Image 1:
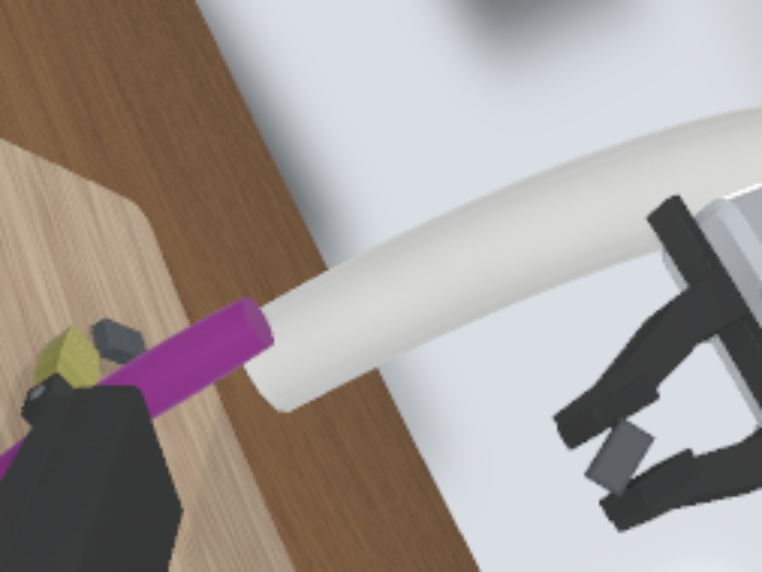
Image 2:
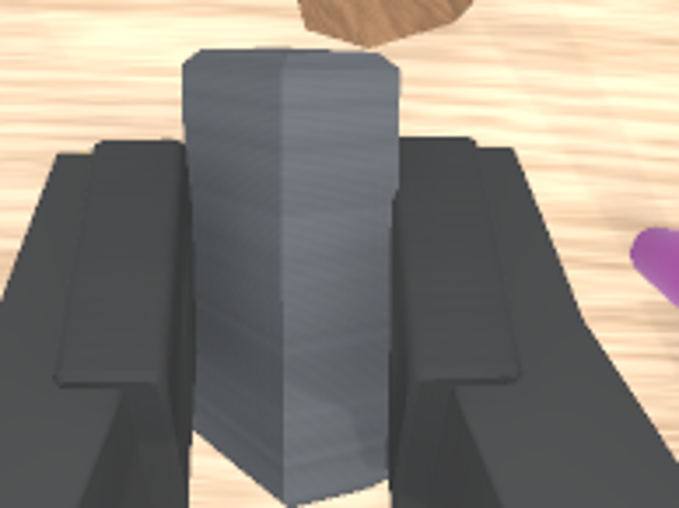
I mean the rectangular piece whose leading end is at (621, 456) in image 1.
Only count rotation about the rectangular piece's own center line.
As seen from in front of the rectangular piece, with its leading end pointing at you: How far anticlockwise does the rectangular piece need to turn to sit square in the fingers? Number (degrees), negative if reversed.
-28.6
